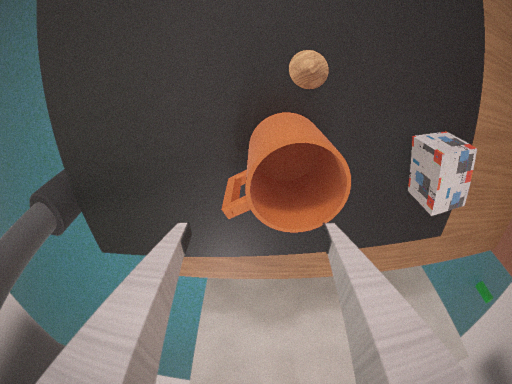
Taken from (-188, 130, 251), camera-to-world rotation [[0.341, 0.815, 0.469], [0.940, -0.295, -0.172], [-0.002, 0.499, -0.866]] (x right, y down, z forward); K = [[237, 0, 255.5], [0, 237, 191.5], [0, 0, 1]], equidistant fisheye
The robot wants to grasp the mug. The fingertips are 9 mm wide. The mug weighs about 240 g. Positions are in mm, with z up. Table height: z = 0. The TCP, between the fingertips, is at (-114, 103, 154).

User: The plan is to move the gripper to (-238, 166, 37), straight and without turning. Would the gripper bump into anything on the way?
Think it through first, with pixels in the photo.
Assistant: Path of the gripper's tip: (256, 229) to (275, 4)
Height above the table: 154 mm to 37 mm
Nothing is in the way.
Answer: No.

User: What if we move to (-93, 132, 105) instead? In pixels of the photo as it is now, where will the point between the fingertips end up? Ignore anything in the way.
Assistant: (302, 197)

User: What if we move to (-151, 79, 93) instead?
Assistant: (205, 144)
